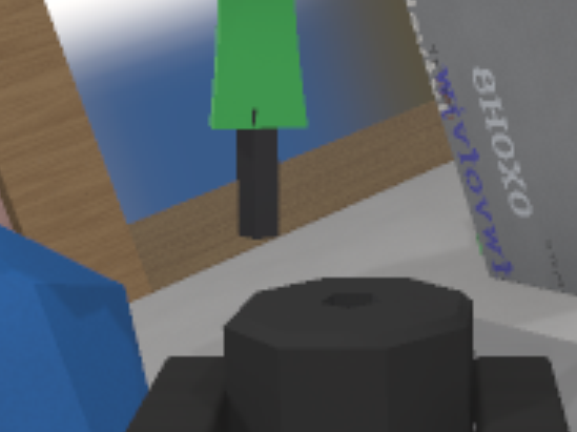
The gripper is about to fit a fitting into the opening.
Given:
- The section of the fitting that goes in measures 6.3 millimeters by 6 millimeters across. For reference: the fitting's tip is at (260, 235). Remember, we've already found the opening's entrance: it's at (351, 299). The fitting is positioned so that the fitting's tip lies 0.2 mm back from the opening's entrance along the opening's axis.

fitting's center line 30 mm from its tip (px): (256, 36)
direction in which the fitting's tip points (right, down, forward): [0.00, 0.99, 0.15]
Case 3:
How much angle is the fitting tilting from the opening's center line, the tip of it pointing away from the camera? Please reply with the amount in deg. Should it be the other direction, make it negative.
1
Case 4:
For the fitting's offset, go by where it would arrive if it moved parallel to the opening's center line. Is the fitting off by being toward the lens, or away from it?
Away from the lens, 40.8 mm.
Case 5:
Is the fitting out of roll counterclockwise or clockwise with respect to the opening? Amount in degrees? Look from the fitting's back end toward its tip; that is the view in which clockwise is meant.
Unclear from this view: probably between 31° clockwise and 4° counterclockwise. A closer look or another angle would help.
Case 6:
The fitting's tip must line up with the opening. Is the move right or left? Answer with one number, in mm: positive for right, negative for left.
11.6
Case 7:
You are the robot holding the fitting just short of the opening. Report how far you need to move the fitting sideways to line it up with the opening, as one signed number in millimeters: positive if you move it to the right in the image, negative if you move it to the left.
+11.6 mm
